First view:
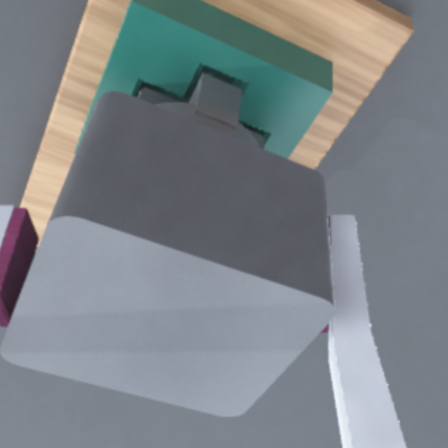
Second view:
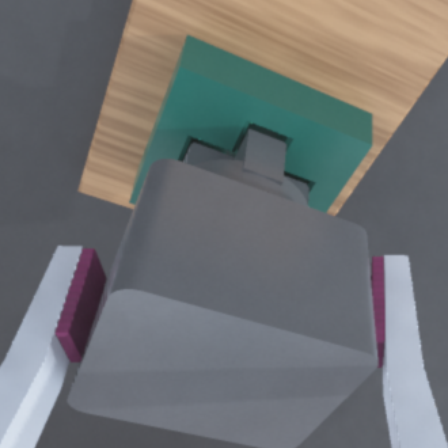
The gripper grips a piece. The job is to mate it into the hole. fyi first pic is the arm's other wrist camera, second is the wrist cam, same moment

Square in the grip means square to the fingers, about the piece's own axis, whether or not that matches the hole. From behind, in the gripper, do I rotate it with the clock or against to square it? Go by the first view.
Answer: against
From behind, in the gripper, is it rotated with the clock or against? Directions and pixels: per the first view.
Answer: with
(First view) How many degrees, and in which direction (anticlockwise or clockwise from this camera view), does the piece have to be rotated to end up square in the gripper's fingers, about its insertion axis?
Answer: 26°, anticlockwise
